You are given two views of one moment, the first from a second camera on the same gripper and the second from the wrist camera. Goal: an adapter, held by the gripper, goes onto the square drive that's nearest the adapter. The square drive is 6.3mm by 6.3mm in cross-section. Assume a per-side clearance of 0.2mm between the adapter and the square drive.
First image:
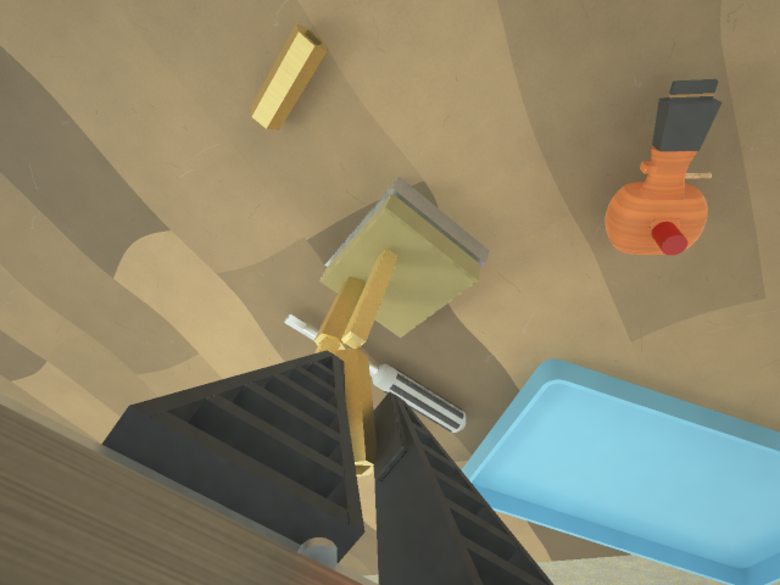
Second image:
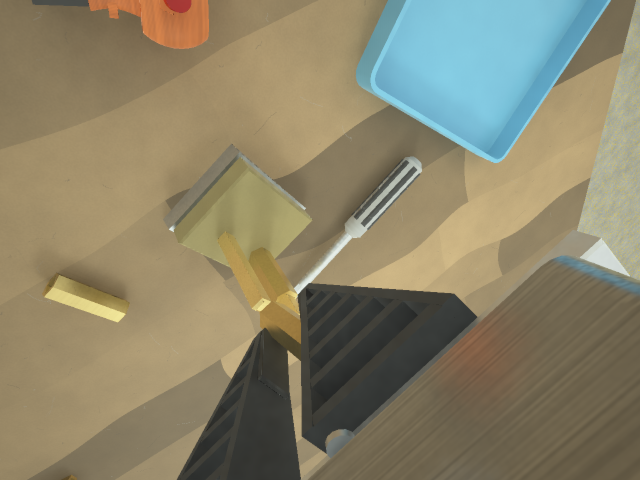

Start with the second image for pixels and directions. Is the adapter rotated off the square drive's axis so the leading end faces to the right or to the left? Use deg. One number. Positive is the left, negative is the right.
+15

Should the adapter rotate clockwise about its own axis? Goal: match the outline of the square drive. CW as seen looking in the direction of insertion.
yes

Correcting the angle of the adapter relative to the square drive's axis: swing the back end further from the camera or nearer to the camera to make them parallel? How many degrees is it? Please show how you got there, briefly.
Leading end at [271, 315]
10 mm back along its center line: [285, 325]
If it were straight, that would be at [282, 334]
The difference has a component of 3.7 px nearer to the camera
At about 1.43 px/mm, that's 3.7 / 1.43 = 2.6 mm
Its back end leans asin(2.6 / 10) = 15° that way, so its leading end points further from the camera
=> 15 deg further

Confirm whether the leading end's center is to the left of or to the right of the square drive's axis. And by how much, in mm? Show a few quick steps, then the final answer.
Leading end at [271, 315], square drive at [263, 307]
Gap along the axis ≈ 4.8 mm
Pushed straight on, it lands at [266, 306]
Its miss has a component of 3.9 px to the right
Scale that way ≈ 2.54 px/mm
Offset = 3.9 / 2.54 = 1.5 mm
=> 1.5 mm right
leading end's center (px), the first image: [348, 358]
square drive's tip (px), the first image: [352, 343]
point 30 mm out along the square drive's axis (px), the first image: [318, 423]
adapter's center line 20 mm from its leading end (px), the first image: [351, 416]
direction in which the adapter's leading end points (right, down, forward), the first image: [-0.12, -0.74, 0.66]
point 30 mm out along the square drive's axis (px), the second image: [296, 368]
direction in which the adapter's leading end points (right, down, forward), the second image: [-0.64, -0.24, 0.73]
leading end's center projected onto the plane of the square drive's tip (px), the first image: [352, 347]

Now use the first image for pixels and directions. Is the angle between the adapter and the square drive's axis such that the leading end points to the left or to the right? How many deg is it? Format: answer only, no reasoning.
22 deg left

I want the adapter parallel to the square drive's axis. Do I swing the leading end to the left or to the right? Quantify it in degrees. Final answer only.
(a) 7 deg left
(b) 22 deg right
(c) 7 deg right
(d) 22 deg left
b

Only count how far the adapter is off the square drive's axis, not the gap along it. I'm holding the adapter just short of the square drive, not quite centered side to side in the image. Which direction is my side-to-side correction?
Leftward.
